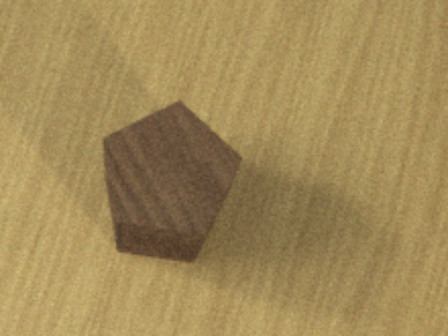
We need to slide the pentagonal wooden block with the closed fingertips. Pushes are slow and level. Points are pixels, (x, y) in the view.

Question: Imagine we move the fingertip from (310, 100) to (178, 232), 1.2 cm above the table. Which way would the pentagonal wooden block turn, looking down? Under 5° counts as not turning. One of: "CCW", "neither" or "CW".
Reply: CW
